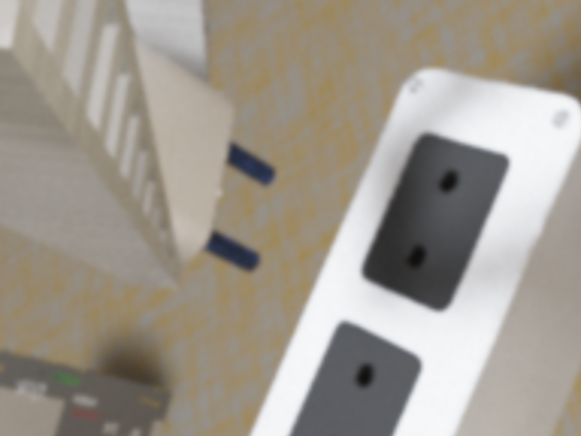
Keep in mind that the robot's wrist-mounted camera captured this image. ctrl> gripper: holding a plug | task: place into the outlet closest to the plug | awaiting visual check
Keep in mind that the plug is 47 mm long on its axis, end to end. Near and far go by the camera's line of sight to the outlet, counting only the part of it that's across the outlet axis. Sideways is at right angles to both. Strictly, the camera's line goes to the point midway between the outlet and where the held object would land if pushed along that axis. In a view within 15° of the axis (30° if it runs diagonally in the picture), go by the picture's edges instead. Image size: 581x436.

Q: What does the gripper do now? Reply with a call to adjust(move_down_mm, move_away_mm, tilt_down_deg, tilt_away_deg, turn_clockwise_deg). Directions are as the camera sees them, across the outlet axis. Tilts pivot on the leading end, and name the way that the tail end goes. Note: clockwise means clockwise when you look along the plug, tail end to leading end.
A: adjust(-16.0, -3.4, 4, 0, 24)
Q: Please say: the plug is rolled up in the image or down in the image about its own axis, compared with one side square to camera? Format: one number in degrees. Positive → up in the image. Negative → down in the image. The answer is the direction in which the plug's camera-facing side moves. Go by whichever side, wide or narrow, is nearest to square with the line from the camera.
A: 28
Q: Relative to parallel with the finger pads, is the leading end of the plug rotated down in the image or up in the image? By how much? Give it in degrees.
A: Down, 4 degrees
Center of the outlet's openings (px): [432, 218]
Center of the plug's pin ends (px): [261, 219]
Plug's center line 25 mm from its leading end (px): [169, 167]
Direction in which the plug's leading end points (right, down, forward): [0.60, 0.35, 0.72]
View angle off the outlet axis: 43 degrees
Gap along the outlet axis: 42.3 mm
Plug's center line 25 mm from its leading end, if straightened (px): [164, 176]
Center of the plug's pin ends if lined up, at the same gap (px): [305, 152]
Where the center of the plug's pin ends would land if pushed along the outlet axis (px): [392, 276]
